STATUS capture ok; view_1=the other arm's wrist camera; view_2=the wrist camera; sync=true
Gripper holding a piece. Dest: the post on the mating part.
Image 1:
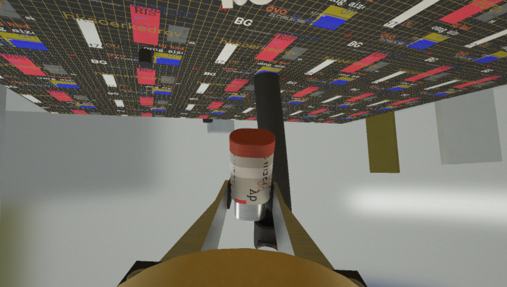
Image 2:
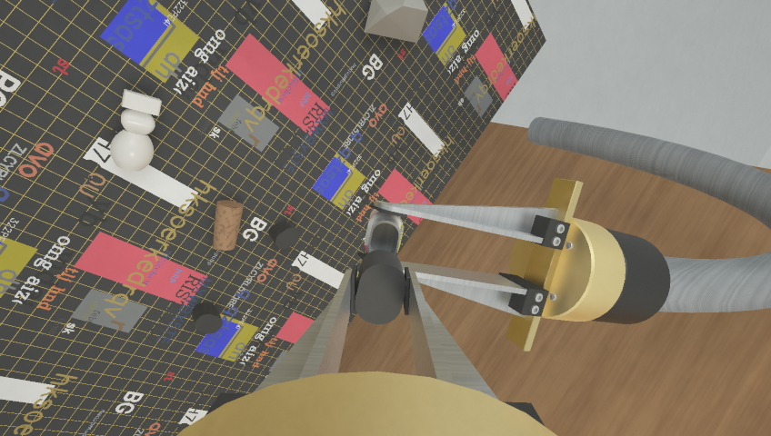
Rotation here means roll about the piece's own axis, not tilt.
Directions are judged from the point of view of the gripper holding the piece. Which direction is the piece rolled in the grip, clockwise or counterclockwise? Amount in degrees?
Clockwise, 11 degrees

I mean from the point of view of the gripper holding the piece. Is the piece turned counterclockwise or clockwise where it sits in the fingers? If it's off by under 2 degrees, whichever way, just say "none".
Clockwise

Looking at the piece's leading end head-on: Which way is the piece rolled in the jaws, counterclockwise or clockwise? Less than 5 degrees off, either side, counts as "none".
Counterclockwise

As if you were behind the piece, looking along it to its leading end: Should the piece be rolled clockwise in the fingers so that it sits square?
No
